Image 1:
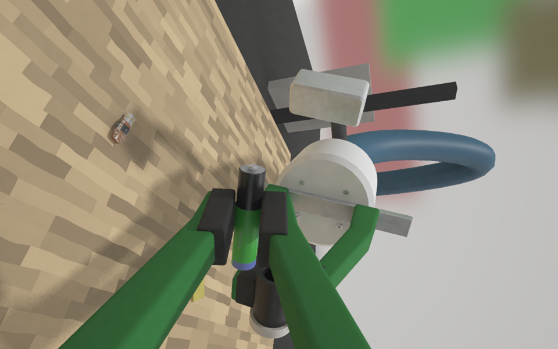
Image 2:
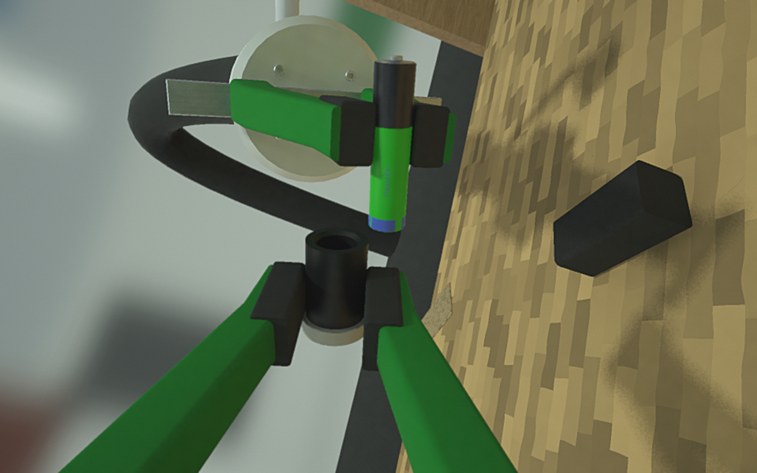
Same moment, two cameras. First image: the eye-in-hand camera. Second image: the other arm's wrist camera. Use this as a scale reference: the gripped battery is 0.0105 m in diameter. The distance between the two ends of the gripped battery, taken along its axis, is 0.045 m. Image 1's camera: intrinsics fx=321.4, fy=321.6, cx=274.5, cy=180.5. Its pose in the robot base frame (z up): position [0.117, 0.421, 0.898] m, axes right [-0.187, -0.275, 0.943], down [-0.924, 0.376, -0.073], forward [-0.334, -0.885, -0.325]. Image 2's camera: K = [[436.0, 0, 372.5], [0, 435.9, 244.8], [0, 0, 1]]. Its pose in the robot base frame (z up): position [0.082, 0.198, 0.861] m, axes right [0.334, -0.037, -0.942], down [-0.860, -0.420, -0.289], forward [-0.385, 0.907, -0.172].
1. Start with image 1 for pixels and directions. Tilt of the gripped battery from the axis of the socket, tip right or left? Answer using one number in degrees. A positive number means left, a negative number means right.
2
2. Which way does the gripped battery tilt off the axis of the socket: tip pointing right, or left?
left
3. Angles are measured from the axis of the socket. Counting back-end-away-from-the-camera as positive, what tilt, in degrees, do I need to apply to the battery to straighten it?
-2 degrees
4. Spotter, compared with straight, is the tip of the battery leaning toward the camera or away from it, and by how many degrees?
Toward the camera, 2°
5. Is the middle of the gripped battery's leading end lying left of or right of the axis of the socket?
left
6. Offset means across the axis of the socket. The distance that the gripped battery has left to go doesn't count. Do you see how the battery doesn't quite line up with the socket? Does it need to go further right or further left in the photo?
It needs to go further right.
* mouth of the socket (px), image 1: (276, 271)
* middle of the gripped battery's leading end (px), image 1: (243, 263)
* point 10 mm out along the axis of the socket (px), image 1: (278, 252)
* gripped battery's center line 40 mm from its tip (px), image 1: (251, 178)
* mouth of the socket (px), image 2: (337, 239)
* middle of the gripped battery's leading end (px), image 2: (386, 225)
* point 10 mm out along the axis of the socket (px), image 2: (337, 206)
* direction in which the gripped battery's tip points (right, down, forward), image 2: [-0.04, 0.89, 0.45]
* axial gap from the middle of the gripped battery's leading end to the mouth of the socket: 3.2 mm
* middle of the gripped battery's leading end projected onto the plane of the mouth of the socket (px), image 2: (385, 235)
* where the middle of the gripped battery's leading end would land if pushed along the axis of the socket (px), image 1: (243, 269)
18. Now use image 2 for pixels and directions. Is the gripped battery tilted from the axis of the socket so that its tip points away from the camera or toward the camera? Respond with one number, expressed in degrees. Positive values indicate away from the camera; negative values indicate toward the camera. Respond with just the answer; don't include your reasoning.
2
